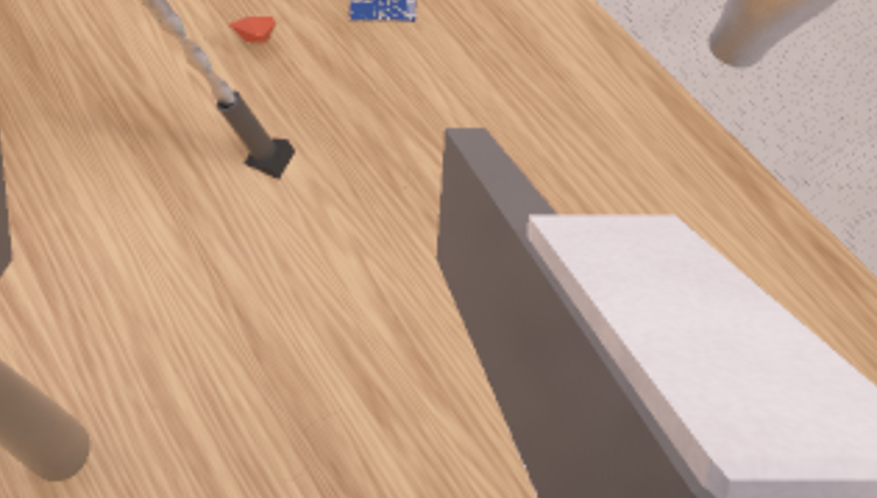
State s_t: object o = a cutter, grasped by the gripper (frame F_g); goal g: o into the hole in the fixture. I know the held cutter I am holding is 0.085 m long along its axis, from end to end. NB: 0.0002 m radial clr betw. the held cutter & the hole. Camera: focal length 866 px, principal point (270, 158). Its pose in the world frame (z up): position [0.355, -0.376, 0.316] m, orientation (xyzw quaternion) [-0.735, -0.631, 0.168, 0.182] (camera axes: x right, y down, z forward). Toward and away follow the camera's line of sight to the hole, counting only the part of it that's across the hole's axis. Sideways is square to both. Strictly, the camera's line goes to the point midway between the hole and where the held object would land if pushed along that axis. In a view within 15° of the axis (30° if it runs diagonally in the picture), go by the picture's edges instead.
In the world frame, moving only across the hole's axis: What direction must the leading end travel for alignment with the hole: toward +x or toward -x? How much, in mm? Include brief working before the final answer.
Move to the right ≈ 0.1 mm, along [-0.39, 0.88, 0.27]
Move away from the viewer ≈ 0.0 mm, along [-0.88, -0.27, -0.40]
x: 0.1 × -0.39 + 0.0 × -0.88 = 0.0 mm
So: 0.0 mm

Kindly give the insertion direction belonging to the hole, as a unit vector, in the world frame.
[0.28, 0.39, -0.87]

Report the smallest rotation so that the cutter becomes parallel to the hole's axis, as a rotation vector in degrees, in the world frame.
[0, 0, 0]

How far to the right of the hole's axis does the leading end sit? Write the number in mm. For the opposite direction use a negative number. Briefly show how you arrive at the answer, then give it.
Leading end at (227, 100), hole at (228, 100)
Gap along the axis ≈ 0.2 mm
Pushed straight in, it lands at (227, 101)
Its miss has a component of 0.3 px to the left
Scale that way ≈ 2.57 px/mm
Offset = 0.3 / 2.57 = 0.1 mm
So: -0.1

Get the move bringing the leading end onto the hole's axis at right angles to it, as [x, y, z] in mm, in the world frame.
[-0.1, 0.1, 0.0]

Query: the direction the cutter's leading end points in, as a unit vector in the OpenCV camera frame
[0.45, 0.61, 0.65]

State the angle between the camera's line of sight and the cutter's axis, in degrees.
54 degrees
